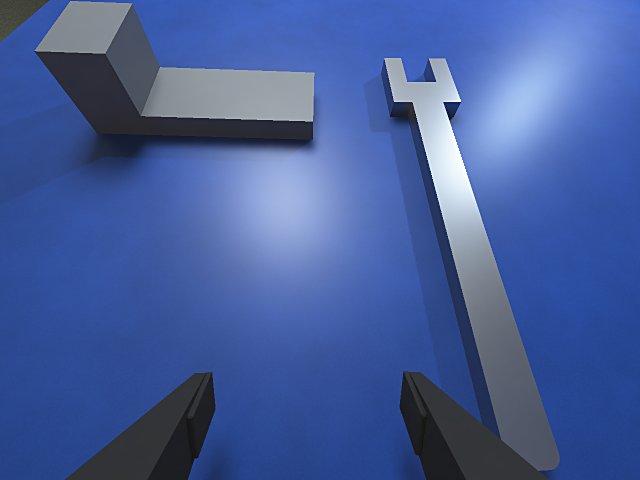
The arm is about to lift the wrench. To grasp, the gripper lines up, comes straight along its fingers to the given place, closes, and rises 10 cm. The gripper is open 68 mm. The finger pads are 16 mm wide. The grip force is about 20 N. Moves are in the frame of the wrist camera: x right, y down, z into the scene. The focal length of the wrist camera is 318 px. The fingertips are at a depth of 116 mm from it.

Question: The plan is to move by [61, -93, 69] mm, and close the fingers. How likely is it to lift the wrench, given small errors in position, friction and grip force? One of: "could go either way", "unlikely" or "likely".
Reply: likely

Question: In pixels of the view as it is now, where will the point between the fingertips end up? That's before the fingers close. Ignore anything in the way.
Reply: [416, 174]

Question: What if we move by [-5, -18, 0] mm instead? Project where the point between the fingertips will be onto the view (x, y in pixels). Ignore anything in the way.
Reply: [293, 340]

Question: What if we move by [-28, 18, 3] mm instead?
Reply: [235, 434]

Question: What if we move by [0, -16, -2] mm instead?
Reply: [308, 346]

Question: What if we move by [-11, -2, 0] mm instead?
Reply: [278, 383]

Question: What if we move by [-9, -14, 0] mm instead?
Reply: [283, 349]
